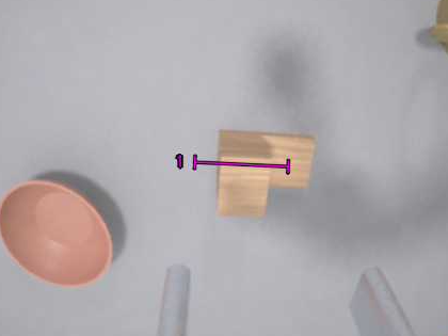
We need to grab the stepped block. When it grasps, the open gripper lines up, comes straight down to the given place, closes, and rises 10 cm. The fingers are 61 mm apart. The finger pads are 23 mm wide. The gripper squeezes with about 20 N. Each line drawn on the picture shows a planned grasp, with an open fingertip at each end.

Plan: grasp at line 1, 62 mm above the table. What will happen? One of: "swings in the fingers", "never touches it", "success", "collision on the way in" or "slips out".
never touches it
